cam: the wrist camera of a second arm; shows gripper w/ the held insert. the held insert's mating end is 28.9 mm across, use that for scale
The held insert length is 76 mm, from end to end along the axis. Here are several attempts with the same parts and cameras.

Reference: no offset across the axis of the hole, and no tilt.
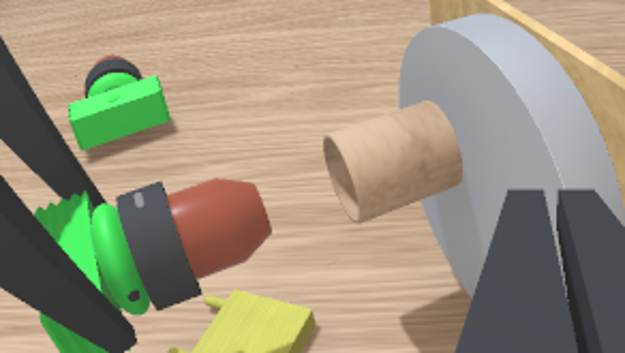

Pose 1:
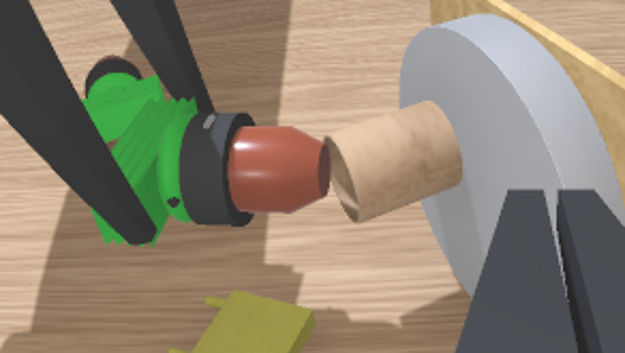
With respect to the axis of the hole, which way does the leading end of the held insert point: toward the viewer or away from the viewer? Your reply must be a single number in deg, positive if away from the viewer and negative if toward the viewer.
-26
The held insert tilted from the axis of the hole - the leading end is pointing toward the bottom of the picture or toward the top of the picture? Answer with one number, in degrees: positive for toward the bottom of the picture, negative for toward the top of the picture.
+20
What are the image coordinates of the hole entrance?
(340,179)
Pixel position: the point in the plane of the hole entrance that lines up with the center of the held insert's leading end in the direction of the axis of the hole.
(338,165)
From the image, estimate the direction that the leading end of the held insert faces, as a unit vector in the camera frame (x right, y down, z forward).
[1.00, 0.01, -0.04]

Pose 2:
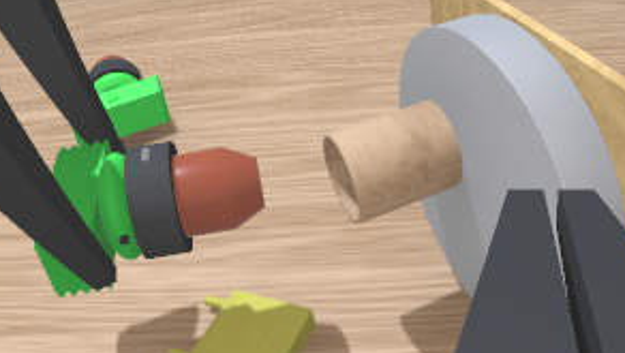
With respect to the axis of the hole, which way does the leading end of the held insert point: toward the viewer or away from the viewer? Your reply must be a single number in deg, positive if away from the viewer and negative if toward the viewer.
-7
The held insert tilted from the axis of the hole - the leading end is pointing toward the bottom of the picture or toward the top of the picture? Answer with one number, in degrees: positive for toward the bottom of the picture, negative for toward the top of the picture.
+9
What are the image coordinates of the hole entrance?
(340,179)
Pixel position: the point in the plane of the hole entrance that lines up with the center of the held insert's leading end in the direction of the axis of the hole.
(325,159)
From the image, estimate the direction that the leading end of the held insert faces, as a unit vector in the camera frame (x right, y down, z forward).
[0.95, -0.17, 0.27]

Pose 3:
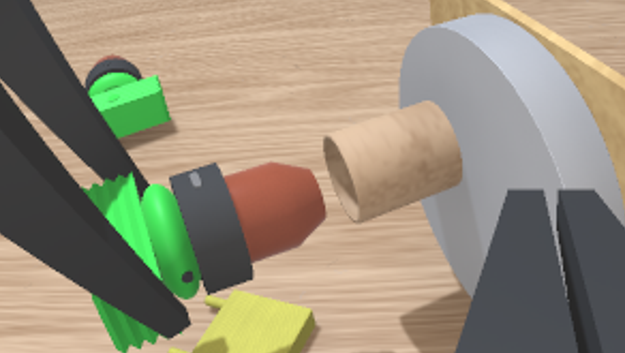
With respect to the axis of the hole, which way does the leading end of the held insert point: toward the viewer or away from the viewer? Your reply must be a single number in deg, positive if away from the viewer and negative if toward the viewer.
+2
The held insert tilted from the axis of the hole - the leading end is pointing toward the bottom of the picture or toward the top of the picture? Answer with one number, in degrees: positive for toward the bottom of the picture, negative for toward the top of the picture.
+2
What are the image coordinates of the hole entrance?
(340,179)
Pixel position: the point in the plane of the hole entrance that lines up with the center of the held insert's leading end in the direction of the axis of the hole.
(345,183)
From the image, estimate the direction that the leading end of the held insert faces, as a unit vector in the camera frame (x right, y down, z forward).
[0.86, -0.28, 0.43]

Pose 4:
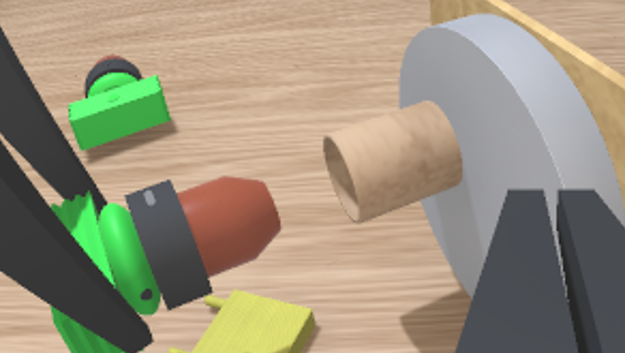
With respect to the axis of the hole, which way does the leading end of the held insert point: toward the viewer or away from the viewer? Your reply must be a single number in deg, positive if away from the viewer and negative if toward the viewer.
+4
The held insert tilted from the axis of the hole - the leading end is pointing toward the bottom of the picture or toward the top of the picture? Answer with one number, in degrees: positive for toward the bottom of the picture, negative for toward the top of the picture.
-1
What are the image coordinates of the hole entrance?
(340,179)
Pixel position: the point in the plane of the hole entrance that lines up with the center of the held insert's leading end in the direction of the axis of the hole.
(340,180)
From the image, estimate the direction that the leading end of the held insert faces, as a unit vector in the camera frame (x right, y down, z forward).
[0.83, -0.32, 0.45]

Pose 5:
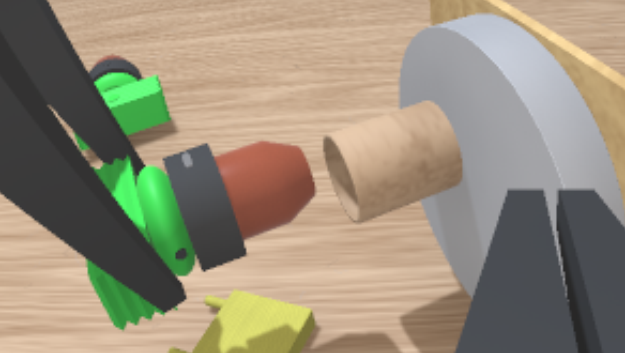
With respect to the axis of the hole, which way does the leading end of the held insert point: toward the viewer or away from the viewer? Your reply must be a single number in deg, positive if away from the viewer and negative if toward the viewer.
0
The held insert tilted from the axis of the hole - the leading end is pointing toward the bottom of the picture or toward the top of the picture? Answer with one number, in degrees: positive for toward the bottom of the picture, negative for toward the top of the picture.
0
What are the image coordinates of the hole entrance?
(340,179)
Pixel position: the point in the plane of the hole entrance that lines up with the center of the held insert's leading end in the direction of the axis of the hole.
(333,161)
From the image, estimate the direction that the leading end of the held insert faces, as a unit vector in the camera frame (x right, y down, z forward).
[0.86, -0.32, 0.39]

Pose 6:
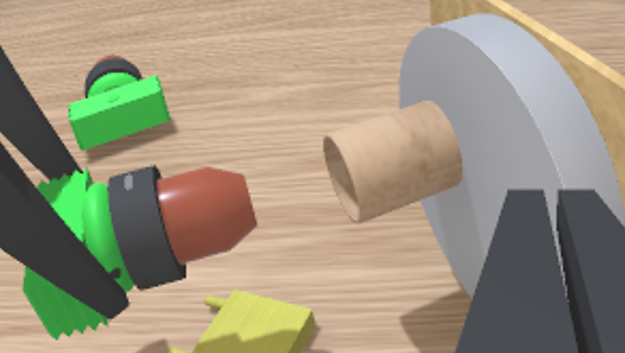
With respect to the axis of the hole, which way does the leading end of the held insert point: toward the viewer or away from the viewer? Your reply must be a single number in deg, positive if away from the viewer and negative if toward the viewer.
-5
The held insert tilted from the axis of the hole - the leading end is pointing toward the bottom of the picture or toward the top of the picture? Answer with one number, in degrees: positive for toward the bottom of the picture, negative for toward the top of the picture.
+5
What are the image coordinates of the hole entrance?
(340,179)
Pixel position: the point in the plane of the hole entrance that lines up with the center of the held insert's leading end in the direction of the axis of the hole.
(334,169)
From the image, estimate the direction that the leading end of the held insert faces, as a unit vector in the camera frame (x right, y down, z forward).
[0.92, -0.25, 0.30]

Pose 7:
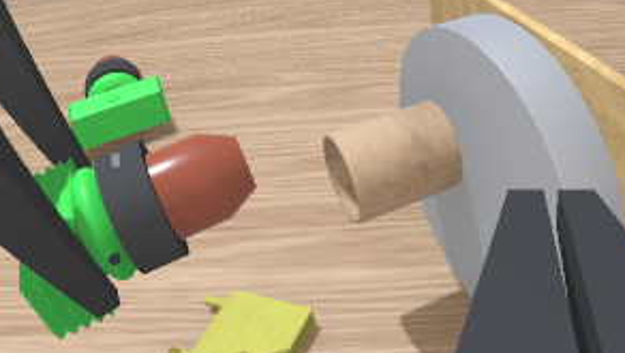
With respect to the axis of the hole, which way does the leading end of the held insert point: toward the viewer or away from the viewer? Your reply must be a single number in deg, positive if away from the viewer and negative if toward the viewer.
-4
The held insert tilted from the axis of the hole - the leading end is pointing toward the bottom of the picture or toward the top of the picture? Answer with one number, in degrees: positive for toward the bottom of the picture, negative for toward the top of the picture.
-4
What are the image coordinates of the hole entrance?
(340,179)
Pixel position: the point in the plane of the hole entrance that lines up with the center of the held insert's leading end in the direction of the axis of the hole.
(330,132)
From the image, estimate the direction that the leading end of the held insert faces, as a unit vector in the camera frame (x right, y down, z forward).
[0.87, -0.39, 0.32]
